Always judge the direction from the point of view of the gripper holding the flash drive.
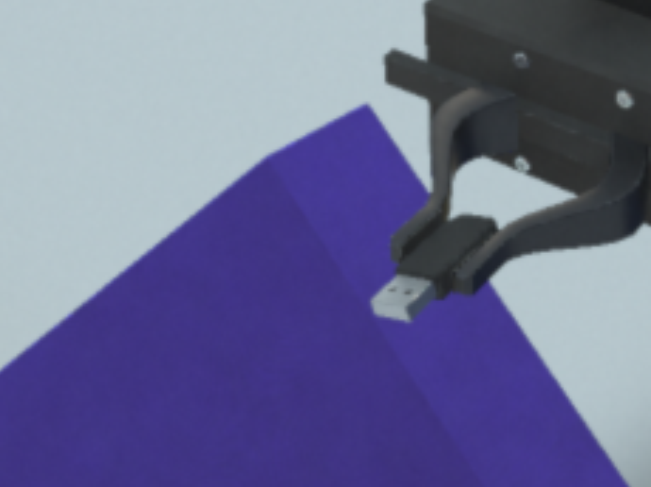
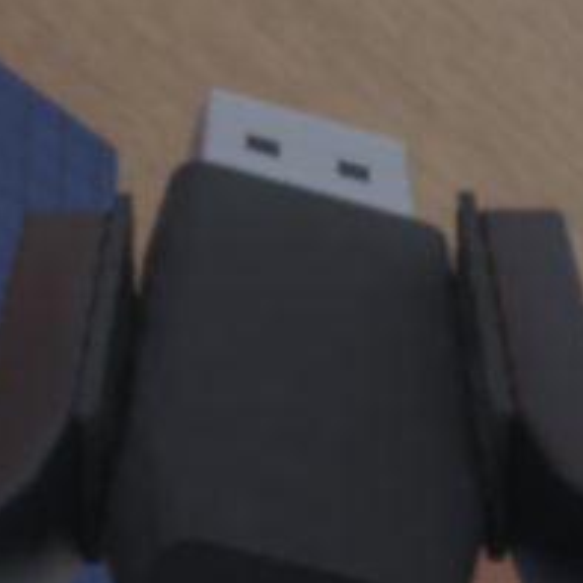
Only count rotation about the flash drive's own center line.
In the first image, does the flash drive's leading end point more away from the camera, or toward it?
toward
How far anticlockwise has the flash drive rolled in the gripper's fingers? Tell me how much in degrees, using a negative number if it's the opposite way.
-18
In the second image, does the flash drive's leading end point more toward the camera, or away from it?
away
